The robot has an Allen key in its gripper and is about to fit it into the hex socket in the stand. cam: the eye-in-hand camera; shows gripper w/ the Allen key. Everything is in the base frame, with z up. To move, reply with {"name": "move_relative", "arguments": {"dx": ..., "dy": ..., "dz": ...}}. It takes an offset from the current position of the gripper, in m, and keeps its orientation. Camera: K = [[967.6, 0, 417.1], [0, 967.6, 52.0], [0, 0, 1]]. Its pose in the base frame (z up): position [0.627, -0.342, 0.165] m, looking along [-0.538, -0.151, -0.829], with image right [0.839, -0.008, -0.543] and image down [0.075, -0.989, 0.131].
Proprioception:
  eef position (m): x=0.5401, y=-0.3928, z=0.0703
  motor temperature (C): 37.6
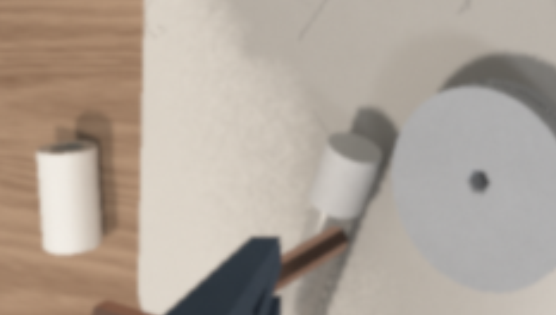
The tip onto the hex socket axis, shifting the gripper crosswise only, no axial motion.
{"name": "move_relative", "arguments": {"dx": -0.0006, "dy": -0.0022, "dz": 0.0000}}
